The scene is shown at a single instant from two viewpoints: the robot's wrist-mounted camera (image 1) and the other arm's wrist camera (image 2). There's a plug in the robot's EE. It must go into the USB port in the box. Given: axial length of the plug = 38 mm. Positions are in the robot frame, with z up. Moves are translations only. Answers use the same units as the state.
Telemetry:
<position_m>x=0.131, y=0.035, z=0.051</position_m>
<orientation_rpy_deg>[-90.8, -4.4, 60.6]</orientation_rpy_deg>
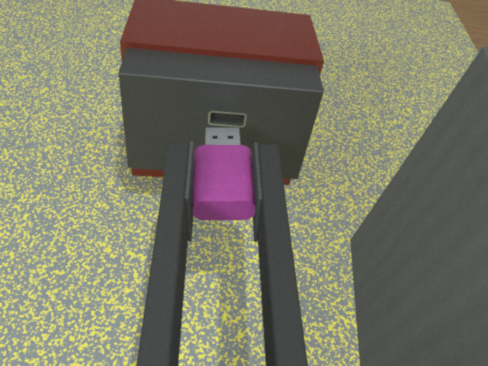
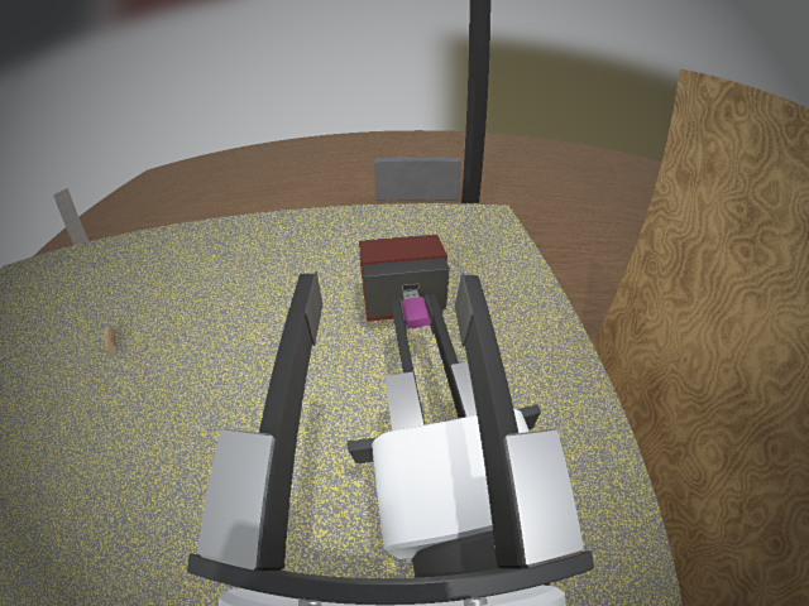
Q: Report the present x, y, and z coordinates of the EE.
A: x=0.131, y=0.035, z=0.051

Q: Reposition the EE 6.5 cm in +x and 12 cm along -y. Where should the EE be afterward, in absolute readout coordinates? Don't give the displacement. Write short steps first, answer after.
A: Now at x=0.131, y=0.035, z=0.051
Move by x=0.065, y=-0.120, z=0.000
x: 0.131 + 0.065 = 0.196
y: 0.035 - 0.120 = -0.085
z: 0.051 + 0.000 = 0.051
Answer: x=0.196, y=-0.085, z=0.051

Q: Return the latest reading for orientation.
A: [-90.8, -4.4, 60.6]
